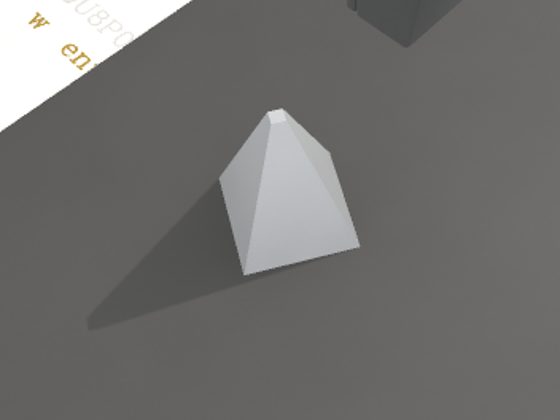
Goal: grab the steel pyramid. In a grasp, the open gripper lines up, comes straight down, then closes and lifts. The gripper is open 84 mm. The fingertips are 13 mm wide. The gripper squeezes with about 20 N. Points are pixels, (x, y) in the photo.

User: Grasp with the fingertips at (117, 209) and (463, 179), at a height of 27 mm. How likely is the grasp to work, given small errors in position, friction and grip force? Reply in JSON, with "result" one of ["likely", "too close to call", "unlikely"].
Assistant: {"result": "too close to call"}
